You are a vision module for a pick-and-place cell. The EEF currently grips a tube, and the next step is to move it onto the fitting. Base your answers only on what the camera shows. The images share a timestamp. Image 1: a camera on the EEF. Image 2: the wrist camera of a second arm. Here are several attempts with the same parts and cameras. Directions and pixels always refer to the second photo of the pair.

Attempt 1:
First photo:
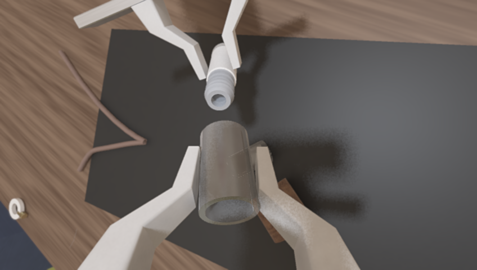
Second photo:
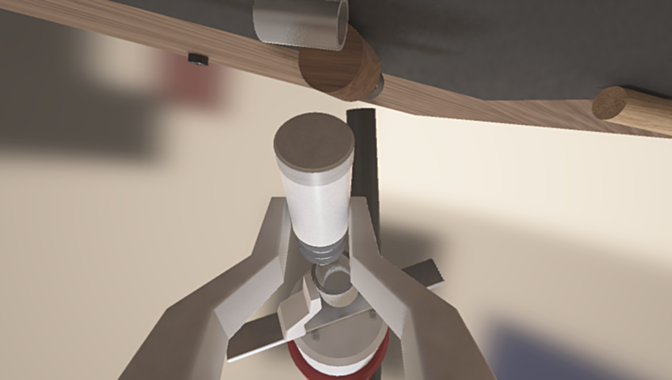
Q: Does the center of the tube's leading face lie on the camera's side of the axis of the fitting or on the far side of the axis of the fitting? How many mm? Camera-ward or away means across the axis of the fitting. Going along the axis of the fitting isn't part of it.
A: 2 mm to the far side
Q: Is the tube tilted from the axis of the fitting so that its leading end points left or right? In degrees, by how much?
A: 5° left
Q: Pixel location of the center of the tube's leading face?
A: (334, 270)

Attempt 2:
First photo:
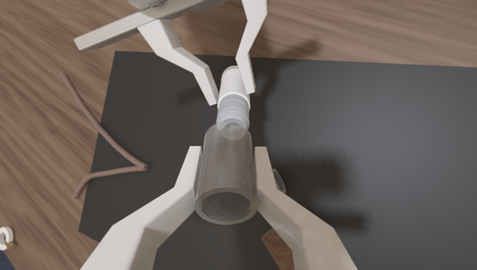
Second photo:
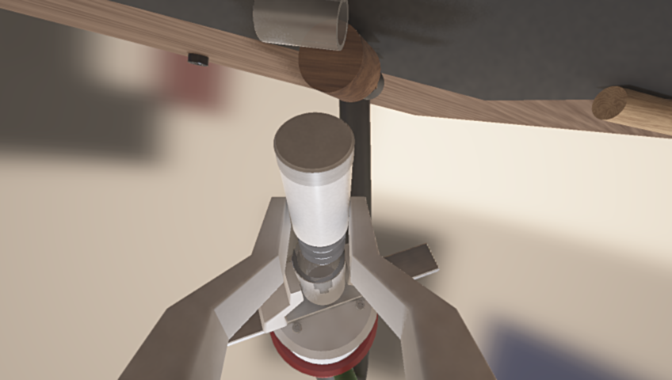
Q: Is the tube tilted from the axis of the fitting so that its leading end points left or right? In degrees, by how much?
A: 1° left
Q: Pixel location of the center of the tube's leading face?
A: (318, 256)
